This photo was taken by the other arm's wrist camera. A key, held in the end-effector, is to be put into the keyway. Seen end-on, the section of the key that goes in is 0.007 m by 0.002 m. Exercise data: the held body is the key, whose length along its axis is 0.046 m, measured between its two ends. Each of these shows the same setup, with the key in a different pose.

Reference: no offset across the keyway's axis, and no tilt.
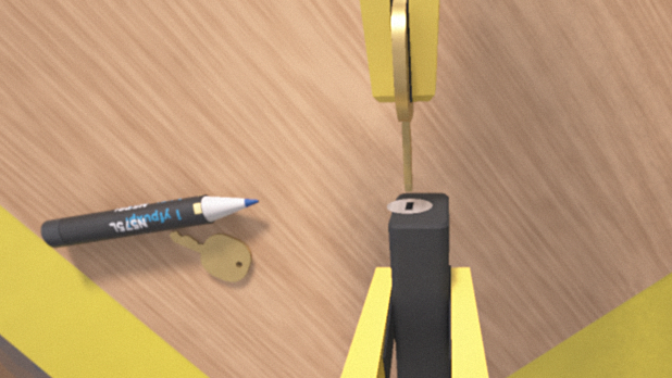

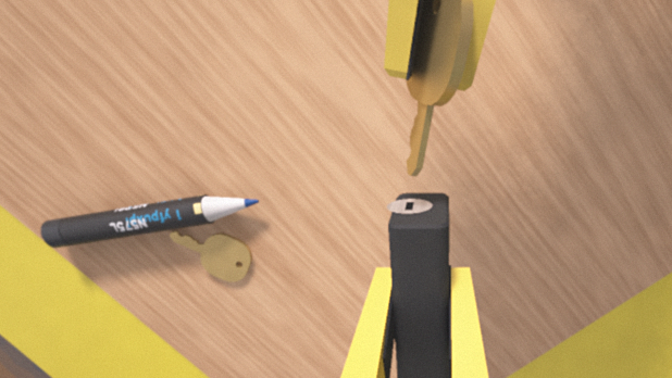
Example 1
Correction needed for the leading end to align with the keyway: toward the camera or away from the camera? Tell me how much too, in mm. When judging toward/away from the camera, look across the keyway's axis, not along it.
Away, 1.4 mm
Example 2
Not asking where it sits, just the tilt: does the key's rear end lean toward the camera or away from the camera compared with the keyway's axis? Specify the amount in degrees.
Toward, 1.0 deg
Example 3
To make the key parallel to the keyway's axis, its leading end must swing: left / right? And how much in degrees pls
Right, 11.8 deg
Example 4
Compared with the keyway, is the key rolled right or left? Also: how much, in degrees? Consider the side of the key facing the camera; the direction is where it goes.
Right, 27.4 deg
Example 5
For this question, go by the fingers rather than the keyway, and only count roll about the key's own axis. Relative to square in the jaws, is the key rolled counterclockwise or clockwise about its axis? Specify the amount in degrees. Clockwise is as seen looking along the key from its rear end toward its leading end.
Counterclockwise, 27.4 deg
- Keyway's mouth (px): [409, 206]
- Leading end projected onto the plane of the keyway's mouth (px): [413, 207]
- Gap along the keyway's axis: 9.3 mm
